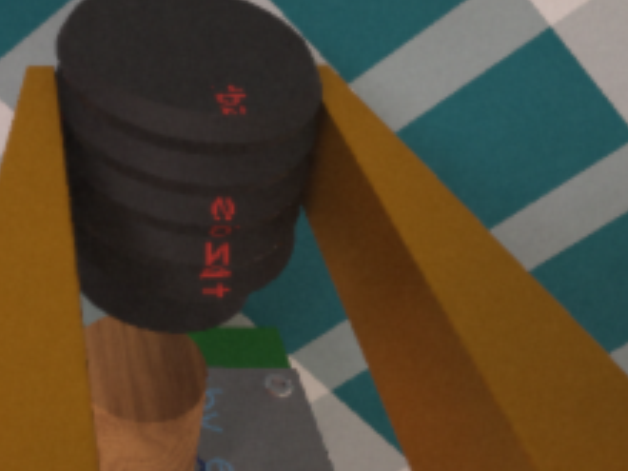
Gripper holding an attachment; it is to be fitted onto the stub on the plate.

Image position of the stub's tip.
(138, 364)
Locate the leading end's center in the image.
(158, 269)
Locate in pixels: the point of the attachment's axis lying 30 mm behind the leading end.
(179, 97)
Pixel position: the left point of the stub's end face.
(71, 351)
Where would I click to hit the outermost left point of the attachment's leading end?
(70, 254)
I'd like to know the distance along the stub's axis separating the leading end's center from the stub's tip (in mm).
16.6 mm
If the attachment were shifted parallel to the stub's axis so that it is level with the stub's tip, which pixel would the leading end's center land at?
(149, 349)
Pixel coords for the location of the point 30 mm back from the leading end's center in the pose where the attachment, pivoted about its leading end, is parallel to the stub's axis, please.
(177, 104)
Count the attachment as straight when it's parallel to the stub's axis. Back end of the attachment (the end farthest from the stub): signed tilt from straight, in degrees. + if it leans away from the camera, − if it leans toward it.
4°
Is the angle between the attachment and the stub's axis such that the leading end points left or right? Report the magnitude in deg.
0°
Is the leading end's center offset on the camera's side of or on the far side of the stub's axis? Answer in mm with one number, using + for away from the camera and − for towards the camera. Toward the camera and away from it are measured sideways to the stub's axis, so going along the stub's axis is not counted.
3.4
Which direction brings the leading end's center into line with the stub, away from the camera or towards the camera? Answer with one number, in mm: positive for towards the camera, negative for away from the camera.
3.4
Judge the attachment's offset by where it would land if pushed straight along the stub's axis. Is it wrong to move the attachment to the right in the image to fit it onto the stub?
Yes
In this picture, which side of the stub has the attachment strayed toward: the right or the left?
It has strayed toward the right.
